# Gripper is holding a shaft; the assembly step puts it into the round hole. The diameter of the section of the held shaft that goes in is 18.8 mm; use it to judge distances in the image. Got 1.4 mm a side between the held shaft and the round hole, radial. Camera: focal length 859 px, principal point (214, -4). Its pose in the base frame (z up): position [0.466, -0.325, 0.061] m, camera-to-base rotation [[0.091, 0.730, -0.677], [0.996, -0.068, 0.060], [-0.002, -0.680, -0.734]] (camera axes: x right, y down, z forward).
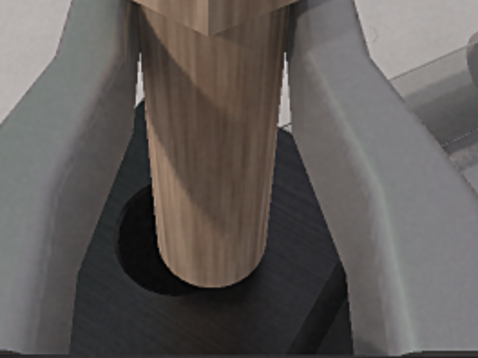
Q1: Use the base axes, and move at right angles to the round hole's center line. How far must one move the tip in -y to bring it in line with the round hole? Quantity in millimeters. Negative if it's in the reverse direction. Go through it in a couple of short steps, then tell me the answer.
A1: Move right ≈ -6.0 mm, along [0.04, 1.00, 0.00]
Move away from the camera ≈ 3.0 mm, along [-1.00, 0.04, 0.00]
y: -6.0 × 1.0 + 3.0 × 0.04 = -5.9 mm
Answer: 5.9

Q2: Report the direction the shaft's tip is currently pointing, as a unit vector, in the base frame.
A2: [0.00, -0.01, -1.00]

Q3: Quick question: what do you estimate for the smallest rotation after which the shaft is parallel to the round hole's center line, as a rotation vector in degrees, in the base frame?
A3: [0, 0, 0]

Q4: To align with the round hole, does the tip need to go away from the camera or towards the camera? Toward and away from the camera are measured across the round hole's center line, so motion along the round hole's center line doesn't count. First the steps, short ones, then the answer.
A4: Tip at (212, 235), round hole at (177, 233)
Gap along the axis ≈ 4.7 mm
Pushed straight in, it lands at (212, 247)
Its miss has a component of 15.7 px towards the camera
Scale that way ≈ 5.2 px/mm
Offset = 15.7 / 5.2 = 3.0 mm
Answer: away

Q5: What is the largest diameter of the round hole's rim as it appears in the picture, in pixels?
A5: 120

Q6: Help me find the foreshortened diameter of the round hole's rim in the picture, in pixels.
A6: 110

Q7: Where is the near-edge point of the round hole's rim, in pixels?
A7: (179, 291)

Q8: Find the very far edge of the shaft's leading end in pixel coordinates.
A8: (209, 187)

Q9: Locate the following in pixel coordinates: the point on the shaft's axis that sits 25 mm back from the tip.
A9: (212, 157)

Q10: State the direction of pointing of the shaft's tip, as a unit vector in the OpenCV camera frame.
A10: [0.00, 0.68, 0.73]

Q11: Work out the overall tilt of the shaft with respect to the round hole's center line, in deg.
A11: 0
